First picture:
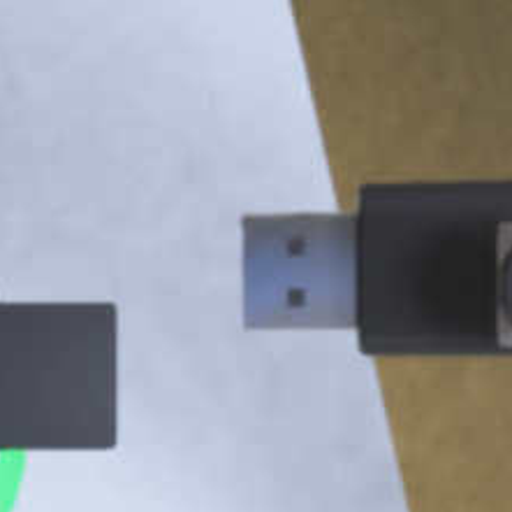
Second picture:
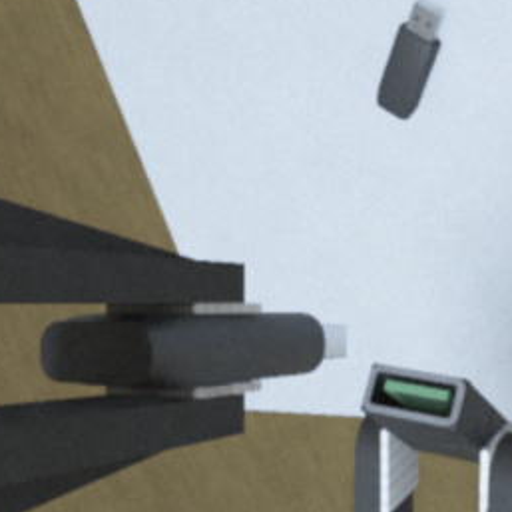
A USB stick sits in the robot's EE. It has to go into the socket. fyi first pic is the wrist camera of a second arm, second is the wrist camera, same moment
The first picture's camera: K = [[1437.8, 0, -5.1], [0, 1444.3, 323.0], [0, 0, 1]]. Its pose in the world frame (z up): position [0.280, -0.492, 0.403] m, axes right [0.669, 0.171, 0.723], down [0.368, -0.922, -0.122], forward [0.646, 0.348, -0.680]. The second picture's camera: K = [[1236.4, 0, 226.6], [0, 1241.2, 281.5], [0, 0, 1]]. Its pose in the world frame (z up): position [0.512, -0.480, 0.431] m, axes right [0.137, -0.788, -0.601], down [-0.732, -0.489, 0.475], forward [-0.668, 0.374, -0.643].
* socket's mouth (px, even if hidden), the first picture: (109, 374)
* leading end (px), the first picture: (241, 271)
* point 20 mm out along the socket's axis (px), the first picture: (294, 373)
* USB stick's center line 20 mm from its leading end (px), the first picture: (437, 268)
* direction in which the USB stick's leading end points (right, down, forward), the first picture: [-0.98, 0.00, 0.22]
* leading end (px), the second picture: (308, 340)
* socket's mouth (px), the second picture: (412, 394)
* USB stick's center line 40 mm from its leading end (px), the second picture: (140, 349)
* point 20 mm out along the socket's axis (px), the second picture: (363, 351)
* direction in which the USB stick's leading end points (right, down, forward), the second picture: [0.52, 0.01, 0.86]
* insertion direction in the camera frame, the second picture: [0.44, 0.35, 0.82]
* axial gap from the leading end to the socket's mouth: 15 mm
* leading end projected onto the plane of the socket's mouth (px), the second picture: (347, 371)
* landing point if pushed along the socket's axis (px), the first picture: (106, 270)
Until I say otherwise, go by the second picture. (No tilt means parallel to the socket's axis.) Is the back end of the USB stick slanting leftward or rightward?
It slants leftward.
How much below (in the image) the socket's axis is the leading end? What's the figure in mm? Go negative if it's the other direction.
-5
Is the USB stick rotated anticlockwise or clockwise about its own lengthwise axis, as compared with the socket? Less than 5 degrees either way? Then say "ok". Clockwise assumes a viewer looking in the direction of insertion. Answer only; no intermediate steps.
anticlockwise
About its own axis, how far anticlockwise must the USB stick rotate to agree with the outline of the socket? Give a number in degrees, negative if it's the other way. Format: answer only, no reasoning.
-8
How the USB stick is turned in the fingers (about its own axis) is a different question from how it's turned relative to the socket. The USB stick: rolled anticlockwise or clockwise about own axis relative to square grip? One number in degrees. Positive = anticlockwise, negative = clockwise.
0
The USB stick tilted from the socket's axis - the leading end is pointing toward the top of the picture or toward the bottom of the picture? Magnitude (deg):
up, 19 degrees
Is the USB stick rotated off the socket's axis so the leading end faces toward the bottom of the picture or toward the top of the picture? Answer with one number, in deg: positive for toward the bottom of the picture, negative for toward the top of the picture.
-19
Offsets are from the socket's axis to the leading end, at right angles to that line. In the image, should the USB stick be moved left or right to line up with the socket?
Right
